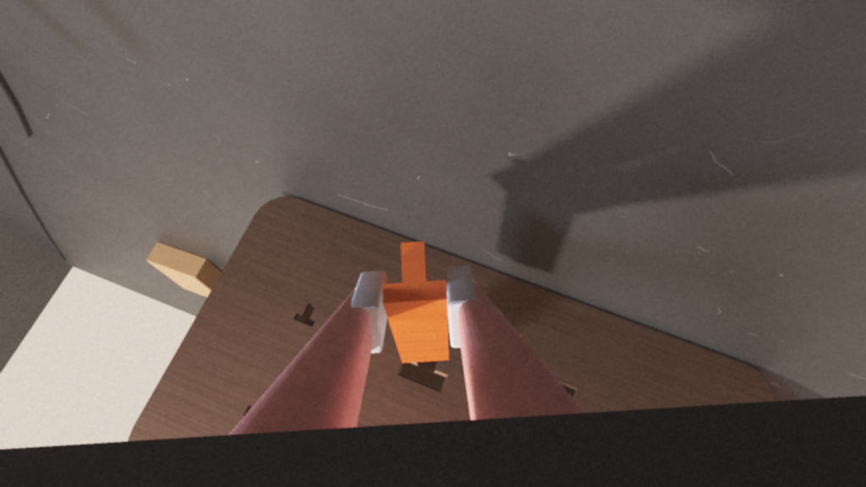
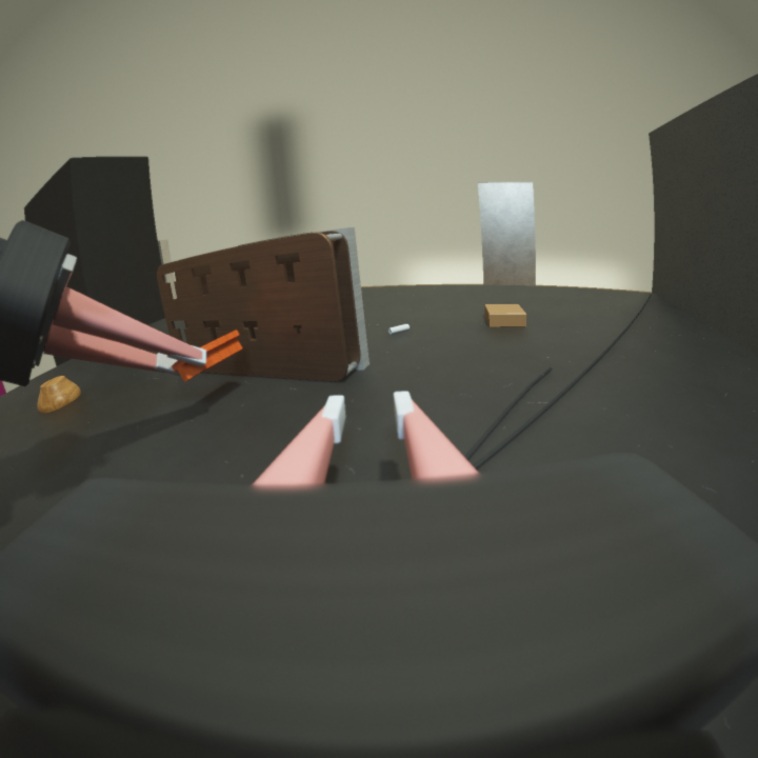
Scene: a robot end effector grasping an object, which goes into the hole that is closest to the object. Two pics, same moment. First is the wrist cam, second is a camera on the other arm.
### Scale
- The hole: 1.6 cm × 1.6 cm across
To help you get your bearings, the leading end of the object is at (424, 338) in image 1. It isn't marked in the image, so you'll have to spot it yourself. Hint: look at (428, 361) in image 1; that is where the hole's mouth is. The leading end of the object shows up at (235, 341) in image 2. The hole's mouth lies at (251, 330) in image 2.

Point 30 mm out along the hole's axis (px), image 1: (427, 341)
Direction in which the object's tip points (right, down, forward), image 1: [0.03, 0.40, 0.91]
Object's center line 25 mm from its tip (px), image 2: (215, 352)
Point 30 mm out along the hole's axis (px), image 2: (228, 342)
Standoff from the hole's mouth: 23 mm
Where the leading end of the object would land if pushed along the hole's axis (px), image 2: (253, 333)
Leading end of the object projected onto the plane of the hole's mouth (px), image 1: (424, 354)
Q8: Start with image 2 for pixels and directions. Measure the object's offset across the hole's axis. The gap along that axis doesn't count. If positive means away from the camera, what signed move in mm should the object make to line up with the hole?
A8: +1 mm
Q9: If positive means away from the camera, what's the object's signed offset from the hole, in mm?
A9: -1 mm
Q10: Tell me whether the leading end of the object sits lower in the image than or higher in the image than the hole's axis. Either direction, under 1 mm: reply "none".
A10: Lower
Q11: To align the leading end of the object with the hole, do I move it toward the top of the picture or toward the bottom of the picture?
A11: Up
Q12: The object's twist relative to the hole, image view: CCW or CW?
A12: CCW
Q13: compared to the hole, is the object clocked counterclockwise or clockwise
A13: counterclockwise
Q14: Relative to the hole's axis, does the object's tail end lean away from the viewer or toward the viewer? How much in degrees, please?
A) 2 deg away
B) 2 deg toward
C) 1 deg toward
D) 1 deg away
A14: B
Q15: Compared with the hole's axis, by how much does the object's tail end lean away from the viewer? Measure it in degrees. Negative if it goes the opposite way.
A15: -2
